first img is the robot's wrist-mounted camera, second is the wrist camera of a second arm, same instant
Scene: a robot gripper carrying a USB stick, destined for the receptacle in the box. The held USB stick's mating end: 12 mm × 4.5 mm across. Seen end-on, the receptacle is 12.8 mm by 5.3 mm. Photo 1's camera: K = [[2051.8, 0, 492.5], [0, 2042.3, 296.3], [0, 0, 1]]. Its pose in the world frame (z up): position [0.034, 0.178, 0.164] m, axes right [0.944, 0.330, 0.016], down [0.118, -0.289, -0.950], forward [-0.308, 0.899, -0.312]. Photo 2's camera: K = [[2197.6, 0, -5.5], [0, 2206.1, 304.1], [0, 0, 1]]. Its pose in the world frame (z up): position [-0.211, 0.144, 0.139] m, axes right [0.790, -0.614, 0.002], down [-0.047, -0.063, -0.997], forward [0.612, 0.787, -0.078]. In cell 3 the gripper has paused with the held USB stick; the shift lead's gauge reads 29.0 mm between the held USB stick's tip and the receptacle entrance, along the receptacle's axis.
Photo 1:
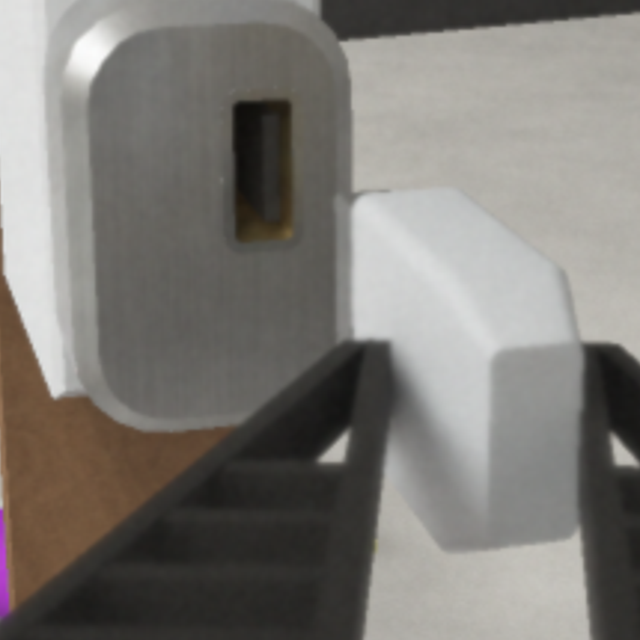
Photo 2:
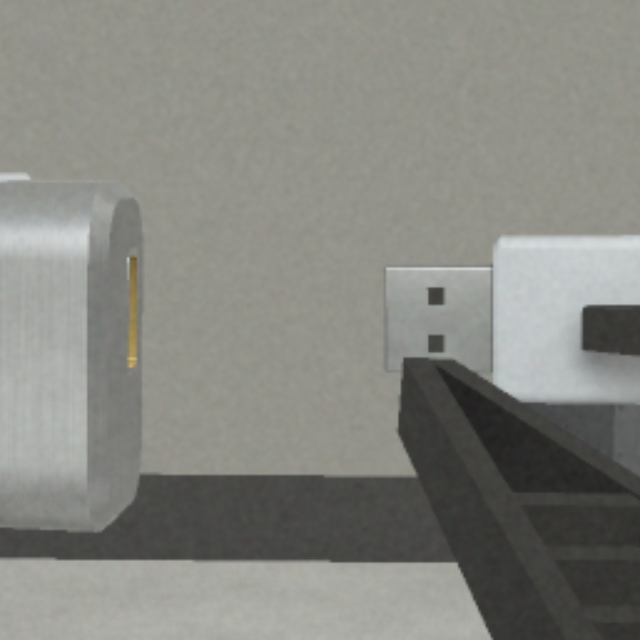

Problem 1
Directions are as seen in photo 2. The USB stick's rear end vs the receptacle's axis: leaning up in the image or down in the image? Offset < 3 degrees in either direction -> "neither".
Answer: neither

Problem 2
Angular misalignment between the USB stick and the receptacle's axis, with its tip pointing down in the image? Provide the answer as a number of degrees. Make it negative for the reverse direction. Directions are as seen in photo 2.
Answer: +1.0

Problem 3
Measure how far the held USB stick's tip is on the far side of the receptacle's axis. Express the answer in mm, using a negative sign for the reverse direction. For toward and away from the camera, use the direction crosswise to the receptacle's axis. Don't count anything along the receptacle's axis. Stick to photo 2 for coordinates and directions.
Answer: +1

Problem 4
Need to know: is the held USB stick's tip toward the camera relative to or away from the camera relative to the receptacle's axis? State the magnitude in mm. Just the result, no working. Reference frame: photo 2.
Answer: away, 1 mm
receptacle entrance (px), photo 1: [263, 171]
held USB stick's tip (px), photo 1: [364, 267]
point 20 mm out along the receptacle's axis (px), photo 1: [320, 233]
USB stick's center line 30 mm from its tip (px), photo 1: [489, 398]
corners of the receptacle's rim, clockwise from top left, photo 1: [231, 101], [291, 98], [293, 238], [234, 243]
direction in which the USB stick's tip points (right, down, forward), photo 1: [-0.31, -0.28, 0.91]
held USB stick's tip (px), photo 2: [386, 318]
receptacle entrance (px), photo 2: [132, 311]
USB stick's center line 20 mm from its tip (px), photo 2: [567, 318]
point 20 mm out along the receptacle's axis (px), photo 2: [305, 314]
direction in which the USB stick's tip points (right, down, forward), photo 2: [-0.97, 0.00, 0.25]
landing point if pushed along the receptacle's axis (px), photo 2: [134, 312]
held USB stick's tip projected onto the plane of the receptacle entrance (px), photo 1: [275, 173]

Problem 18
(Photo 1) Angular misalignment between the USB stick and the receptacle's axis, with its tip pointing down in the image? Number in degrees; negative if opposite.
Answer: +1.1

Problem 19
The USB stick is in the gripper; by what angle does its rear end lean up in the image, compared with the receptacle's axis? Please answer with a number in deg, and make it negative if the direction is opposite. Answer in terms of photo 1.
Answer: +1.1
